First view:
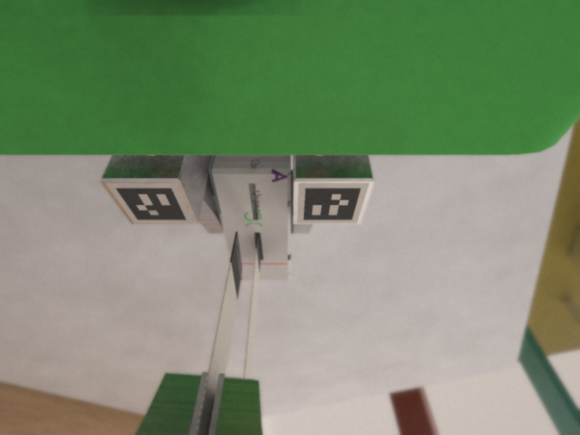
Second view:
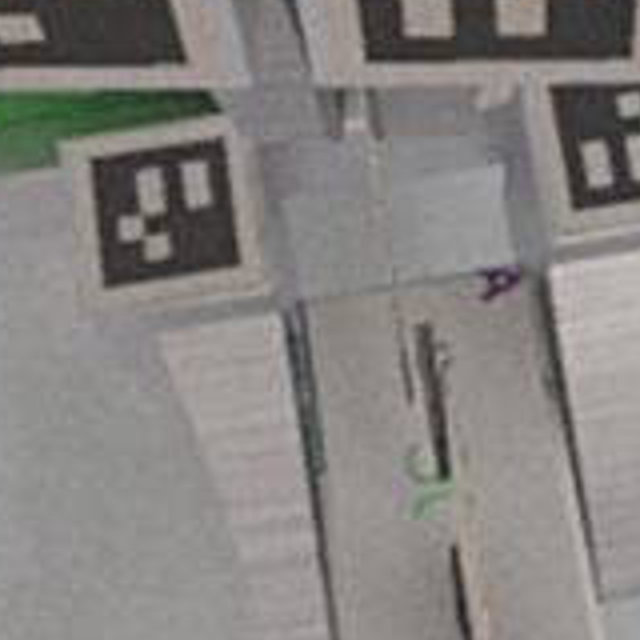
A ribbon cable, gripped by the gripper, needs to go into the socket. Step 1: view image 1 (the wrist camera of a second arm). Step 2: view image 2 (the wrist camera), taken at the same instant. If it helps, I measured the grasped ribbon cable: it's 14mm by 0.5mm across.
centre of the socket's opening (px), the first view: (253, 203)
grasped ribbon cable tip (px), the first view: (239, 251)
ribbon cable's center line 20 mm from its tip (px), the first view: (227, 319)
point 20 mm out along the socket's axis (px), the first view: (247, 256)
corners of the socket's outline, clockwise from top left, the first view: (248, 184), (254, 184), (258, 220), (253, 220)
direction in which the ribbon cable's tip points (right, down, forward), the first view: [0.00, -0.64, 0.77]
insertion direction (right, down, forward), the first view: [0.00, -0.73, 0.69]
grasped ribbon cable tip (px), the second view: (399, 325)
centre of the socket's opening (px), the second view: (433, 399)
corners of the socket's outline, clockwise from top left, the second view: (411, 323), (430, 320), (457, 478), (437, 482)
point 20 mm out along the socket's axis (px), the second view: (426, 328)
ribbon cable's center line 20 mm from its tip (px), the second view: (380, 205)
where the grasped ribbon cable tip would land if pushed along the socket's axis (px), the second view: (408, 393)
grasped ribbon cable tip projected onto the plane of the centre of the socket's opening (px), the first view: (246, 201)

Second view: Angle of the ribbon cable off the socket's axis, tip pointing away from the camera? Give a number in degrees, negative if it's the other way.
-6.8

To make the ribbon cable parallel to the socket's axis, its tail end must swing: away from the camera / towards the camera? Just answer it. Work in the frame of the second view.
towards

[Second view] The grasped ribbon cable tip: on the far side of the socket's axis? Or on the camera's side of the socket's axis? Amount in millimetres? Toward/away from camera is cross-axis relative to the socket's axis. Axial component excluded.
0.9 mm to the far side

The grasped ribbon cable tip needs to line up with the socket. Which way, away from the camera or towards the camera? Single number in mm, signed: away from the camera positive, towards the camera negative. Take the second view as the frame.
-0.9

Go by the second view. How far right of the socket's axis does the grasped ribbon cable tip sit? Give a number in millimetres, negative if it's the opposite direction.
-2.2

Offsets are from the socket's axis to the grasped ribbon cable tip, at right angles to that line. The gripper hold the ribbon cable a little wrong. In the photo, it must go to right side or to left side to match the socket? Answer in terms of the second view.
Right side

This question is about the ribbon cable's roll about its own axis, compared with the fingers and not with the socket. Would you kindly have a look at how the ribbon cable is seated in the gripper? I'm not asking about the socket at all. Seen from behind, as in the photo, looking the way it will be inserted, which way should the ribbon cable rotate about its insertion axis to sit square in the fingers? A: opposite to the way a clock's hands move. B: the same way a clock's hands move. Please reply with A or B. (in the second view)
B

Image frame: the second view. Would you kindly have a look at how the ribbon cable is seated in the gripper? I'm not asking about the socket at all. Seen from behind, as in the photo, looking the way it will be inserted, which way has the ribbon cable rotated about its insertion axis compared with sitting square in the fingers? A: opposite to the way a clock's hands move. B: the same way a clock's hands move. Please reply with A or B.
A

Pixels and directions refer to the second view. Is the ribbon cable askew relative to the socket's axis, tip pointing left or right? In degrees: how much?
0.5° right

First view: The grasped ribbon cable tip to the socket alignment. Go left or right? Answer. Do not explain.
right

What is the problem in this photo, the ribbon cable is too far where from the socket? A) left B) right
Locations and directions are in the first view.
A
